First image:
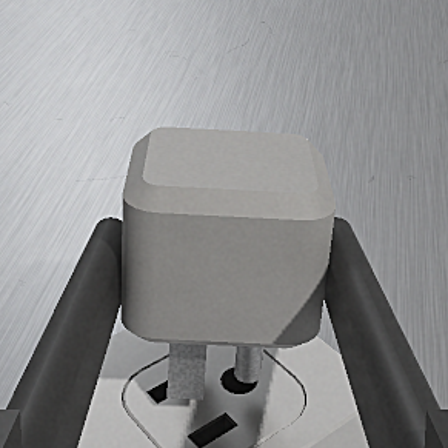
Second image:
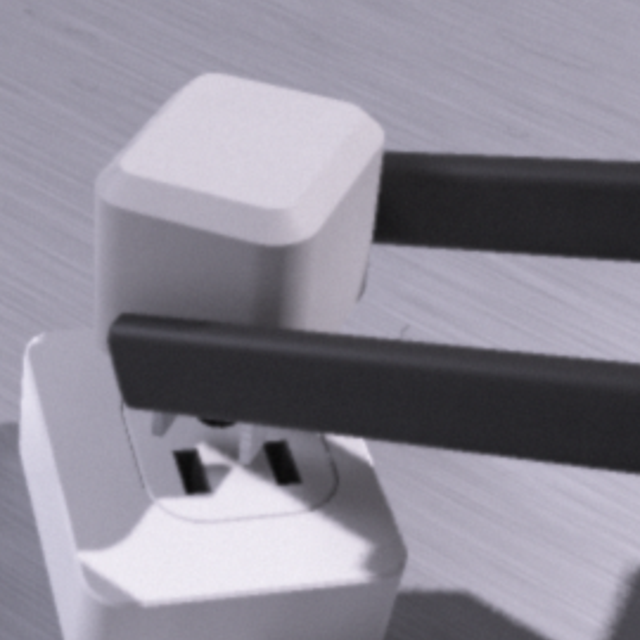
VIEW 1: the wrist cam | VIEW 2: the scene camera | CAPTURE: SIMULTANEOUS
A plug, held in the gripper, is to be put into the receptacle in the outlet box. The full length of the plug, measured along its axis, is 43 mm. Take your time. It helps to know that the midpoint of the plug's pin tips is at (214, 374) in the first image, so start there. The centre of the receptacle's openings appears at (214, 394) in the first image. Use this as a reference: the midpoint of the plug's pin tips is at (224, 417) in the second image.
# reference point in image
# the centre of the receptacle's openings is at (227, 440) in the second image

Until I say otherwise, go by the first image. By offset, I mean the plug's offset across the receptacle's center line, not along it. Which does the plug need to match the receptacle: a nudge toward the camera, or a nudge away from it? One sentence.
It needs a nudge toward the camera.
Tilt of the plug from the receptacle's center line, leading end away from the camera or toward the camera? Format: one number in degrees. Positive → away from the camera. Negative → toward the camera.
-6
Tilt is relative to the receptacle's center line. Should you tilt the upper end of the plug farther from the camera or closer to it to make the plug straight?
closer
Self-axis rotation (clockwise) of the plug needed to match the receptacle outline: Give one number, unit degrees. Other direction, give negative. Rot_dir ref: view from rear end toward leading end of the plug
-38
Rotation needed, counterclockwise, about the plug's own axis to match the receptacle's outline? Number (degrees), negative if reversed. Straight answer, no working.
38
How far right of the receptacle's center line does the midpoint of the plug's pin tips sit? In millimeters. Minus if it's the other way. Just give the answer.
0.2
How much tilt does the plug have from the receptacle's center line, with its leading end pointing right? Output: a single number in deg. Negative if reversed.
-4
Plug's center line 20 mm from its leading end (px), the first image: (221, 281)
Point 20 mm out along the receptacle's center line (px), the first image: (213, 310)
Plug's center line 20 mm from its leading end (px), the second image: (232, 297)
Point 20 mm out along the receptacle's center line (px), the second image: (247, 333)
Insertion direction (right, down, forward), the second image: [-0.03, 0.67, 0.75]
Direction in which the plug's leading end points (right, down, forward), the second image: [0.03, 0.74, 0.67]
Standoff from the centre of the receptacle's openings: 3.9 mm
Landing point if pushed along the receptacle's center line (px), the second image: (221, 436)
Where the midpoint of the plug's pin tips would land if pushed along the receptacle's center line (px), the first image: (215, 390)
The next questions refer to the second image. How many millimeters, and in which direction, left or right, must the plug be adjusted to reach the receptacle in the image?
1.0 mm, right
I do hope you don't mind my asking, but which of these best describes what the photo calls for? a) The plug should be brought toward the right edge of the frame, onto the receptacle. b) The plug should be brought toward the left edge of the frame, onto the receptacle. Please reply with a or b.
a
